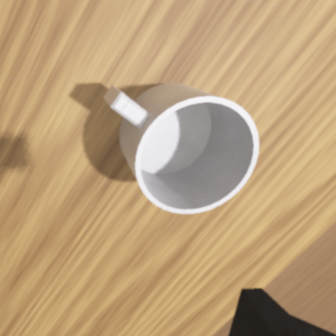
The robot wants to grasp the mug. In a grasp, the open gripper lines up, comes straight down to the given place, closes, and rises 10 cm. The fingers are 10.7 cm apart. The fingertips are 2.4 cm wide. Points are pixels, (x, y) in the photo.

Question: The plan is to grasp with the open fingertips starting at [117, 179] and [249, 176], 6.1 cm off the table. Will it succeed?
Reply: Yes
